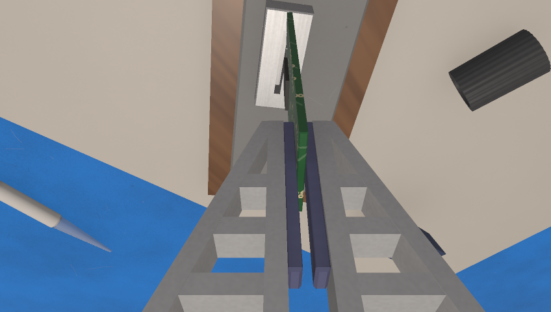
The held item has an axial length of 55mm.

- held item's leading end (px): (288, 47)
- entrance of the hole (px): (281, 64)
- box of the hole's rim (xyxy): [273, 30, 290, 94]
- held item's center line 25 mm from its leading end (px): (292, 92)
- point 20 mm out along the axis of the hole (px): (284, 98)
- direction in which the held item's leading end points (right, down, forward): [-0.02, -0.67, 0.74]
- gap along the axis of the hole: 1.6 mm
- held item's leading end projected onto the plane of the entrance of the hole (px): (288, 45)
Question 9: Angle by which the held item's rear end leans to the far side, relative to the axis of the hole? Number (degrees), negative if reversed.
0
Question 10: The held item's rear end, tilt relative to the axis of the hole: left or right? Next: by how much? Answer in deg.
0°
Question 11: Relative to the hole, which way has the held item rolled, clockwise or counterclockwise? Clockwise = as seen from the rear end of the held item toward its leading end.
counterclockwise
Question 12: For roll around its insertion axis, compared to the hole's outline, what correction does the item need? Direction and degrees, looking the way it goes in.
Clockwise 8°
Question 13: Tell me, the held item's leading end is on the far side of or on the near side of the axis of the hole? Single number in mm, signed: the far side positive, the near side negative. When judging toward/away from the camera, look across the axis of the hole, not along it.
-6.2
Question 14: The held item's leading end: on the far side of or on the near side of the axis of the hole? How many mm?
near side, 6.2 mm
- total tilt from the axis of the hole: 1°
